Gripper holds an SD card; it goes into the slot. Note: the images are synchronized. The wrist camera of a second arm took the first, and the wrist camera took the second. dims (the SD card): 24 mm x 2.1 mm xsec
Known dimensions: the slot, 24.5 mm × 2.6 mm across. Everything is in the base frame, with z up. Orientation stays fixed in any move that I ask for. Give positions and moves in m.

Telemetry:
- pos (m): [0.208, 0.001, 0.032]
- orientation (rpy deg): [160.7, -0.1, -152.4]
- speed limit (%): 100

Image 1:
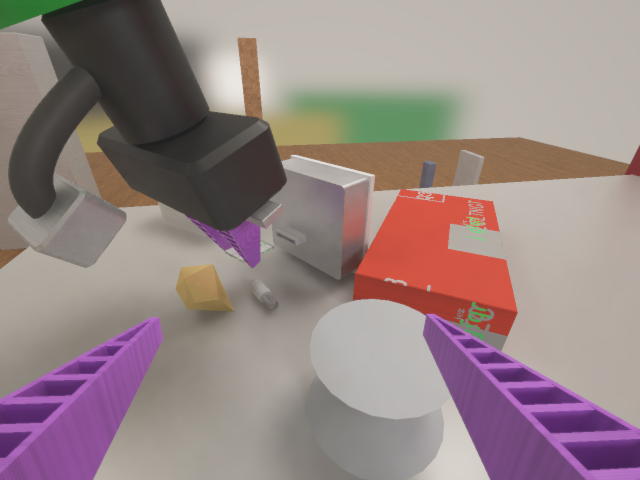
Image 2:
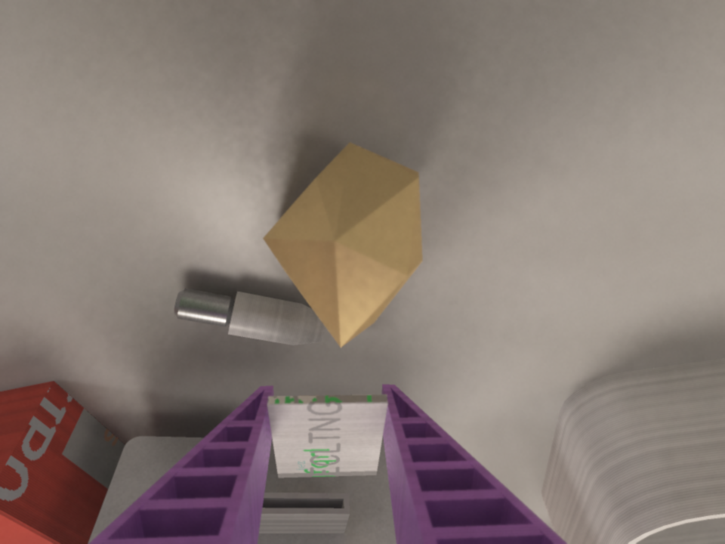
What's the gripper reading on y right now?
0.001
